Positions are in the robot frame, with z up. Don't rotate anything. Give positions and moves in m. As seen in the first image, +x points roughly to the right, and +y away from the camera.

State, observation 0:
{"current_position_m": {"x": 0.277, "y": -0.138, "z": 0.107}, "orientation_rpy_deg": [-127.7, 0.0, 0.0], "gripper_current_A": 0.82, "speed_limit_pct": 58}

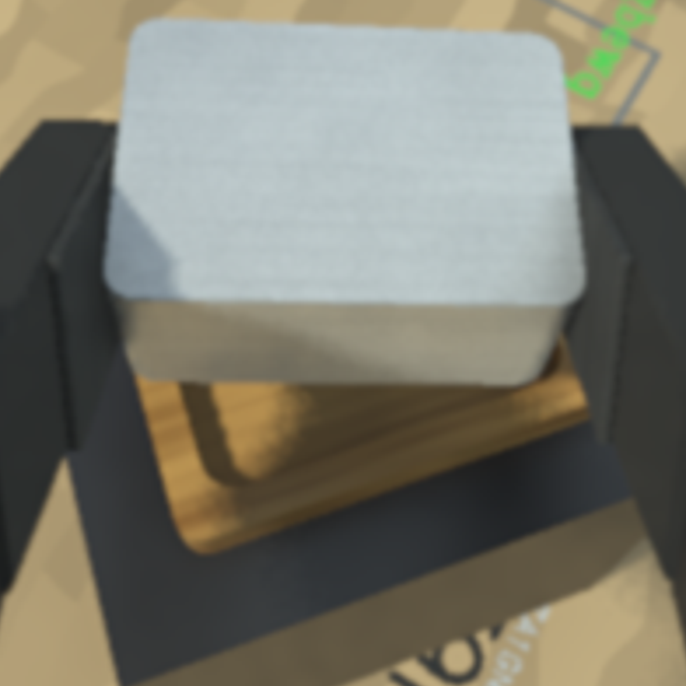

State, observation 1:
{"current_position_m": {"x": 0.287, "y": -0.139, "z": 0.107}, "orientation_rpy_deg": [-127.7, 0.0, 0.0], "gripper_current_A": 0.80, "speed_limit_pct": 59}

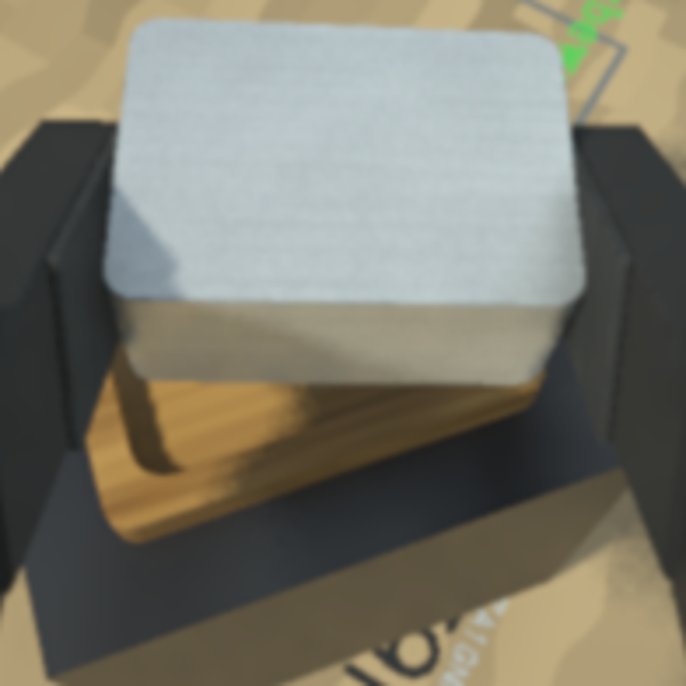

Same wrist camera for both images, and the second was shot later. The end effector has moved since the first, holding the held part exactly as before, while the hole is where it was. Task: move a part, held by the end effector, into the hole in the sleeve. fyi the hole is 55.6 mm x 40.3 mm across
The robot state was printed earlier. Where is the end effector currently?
{"x": 0.287, "y": -0.139, "z": 0.107}
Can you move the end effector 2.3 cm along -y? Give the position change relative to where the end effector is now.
{"x": 0.000, "y": -0.023, "z": 0.000}
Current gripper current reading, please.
0.80 A
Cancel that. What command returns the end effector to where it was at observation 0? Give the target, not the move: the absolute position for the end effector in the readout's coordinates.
{"x": 0.277, "y": -0.138, "z": 0.107}
